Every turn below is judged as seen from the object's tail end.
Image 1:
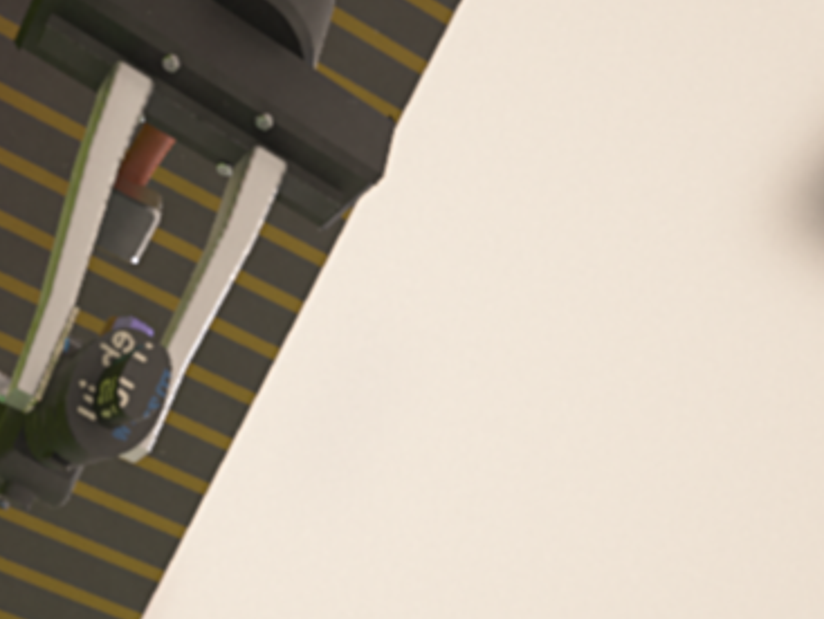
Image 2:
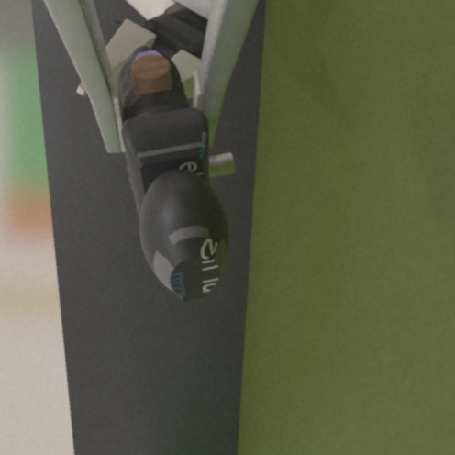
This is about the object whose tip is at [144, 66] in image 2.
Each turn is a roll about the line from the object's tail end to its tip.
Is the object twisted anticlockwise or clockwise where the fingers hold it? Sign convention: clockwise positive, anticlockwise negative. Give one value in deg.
-3
